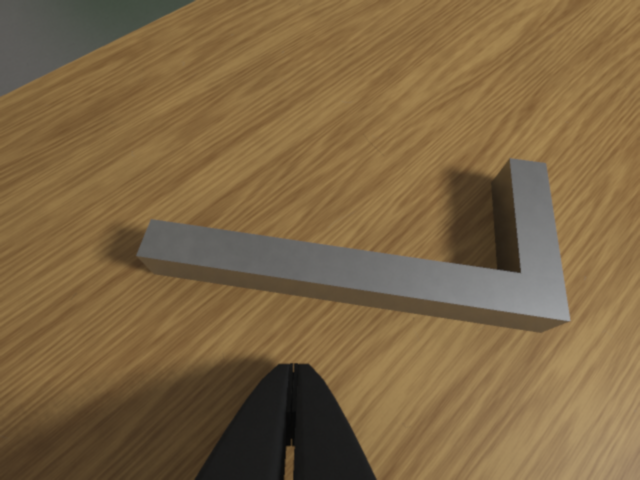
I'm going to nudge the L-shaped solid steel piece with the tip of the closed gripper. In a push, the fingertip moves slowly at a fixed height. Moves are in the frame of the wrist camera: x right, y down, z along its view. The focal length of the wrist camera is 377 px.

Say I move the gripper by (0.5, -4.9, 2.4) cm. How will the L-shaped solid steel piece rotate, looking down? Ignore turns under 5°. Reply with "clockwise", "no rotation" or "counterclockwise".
clockwise
